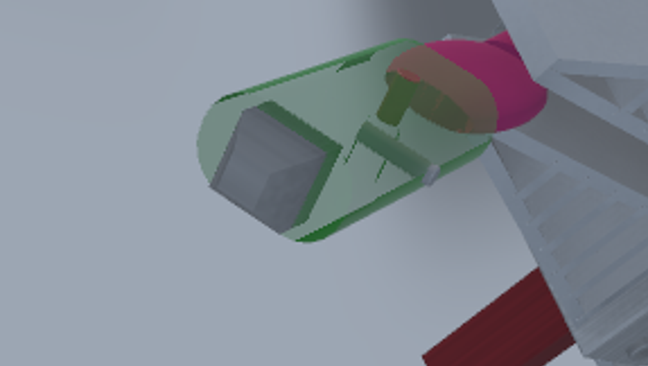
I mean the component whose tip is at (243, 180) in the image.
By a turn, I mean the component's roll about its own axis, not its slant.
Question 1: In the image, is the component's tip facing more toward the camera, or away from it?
Toward

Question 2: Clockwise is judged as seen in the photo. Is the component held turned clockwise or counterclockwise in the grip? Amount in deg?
Counterclockwise, 20.9°

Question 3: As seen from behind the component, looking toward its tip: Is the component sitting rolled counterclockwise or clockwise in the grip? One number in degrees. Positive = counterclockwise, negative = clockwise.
-20.9

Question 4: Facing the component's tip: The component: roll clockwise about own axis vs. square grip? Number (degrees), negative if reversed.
-20.9

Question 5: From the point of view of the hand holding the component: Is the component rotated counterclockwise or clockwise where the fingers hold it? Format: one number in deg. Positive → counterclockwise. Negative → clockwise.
-20.9
